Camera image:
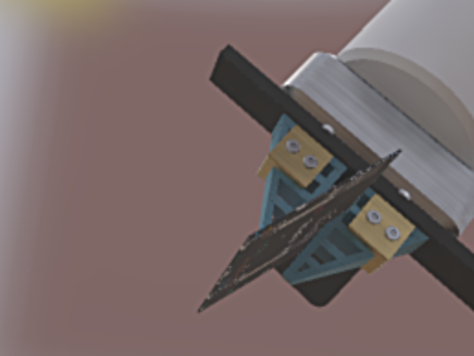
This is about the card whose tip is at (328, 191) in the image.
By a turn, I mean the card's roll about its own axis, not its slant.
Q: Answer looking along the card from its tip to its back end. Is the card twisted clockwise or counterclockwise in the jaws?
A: Clockwise
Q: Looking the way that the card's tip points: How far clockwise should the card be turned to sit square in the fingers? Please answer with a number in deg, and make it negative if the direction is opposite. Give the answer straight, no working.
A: 17
